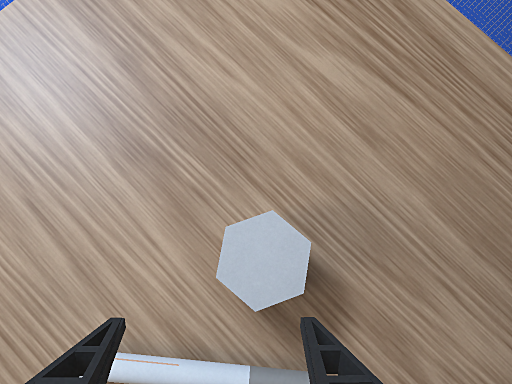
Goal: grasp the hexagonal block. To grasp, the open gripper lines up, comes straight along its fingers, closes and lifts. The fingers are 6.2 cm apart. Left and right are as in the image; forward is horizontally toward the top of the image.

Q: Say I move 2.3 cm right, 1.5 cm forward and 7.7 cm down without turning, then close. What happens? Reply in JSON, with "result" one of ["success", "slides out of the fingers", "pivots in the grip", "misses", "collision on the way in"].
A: {"result": "success"}
